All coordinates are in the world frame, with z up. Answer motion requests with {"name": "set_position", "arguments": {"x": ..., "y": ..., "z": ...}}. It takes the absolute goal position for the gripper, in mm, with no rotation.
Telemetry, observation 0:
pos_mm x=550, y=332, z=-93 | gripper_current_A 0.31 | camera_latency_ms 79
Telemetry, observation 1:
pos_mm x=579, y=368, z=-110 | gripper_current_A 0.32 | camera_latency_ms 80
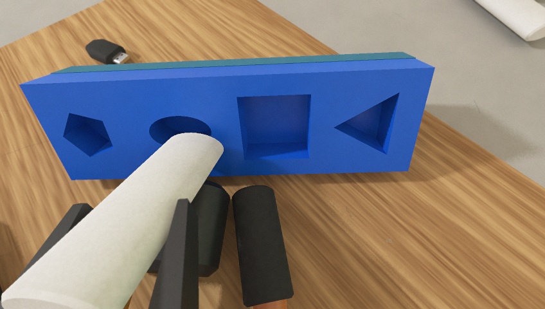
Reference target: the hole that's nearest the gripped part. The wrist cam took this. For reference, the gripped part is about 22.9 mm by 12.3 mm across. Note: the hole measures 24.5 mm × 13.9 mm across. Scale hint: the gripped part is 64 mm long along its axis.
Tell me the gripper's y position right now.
368 mm
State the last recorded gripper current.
0.32 A
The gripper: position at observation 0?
x=550, y=332, z=-93
